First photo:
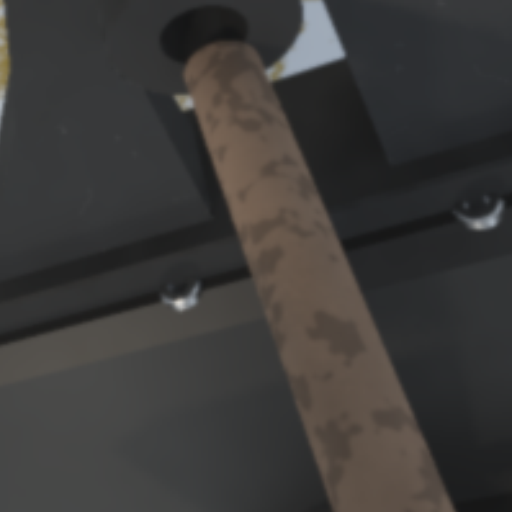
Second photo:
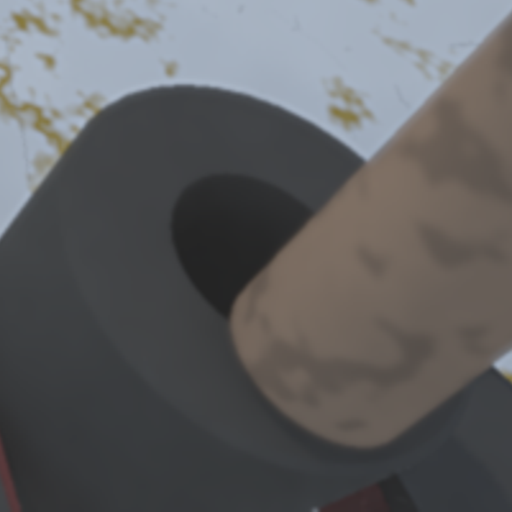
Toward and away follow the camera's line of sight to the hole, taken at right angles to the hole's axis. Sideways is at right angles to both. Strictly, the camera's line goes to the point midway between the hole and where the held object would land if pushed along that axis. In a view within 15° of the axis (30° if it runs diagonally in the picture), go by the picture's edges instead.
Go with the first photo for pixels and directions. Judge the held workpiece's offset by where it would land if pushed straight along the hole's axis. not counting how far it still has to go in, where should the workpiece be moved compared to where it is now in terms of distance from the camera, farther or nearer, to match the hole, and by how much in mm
nearer, 5 mm
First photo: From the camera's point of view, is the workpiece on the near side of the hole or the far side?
The far side.
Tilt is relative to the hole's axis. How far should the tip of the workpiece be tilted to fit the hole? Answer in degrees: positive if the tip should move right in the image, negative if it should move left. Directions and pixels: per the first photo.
+3°
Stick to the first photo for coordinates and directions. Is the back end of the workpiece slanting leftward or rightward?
It slants rightward.
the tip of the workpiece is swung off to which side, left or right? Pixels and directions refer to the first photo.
left
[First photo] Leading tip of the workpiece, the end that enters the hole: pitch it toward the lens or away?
Toward the lens
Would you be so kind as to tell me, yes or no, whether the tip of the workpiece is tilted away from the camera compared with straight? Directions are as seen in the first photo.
Yes
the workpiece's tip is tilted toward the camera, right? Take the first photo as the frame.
no
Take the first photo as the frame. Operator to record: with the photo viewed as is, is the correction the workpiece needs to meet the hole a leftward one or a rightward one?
Leftward
